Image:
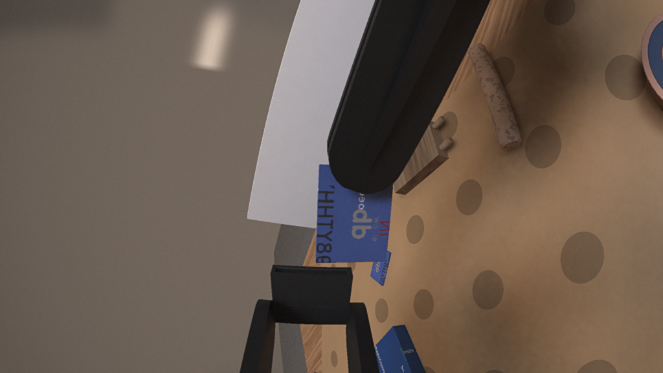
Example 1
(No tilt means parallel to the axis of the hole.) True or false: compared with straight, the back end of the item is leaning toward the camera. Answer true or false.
false
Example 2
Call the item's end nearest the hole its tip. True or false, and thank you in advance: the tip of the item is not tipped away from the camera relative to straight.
True
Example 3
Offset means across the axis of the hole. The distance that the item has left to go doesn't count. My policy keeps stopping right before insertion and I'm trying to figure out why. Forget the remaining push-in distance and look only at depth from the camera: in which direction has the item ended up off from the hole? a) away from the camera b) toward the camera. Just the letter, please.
a
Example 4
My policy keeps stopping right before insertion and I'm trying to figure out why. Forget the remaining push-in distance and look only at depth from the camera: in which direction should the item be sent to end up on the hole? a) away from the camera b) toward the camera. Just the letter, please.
b
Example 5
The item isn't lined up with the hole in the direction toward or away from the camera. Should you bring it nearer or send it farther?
Nearer
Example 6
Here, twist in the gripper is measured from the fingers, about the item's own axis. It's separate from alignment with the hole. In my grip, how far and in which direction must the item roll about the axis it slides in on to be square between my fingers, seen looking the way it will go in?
3° clockwise
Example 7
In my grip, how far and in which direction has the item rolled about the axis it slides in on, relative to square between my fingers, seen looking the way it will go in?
3° counterclockwise
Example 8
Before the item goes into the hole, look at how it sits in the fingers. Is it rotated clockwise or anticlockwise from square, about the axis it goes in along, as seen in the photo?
It's rotated anticlockwise from square.
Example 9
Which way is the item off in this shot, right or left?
It's off to the right.
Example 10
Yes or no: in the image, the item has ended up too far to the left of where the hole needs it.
No
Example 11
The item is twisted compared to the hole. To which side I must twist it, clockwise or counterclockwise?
Clockwise
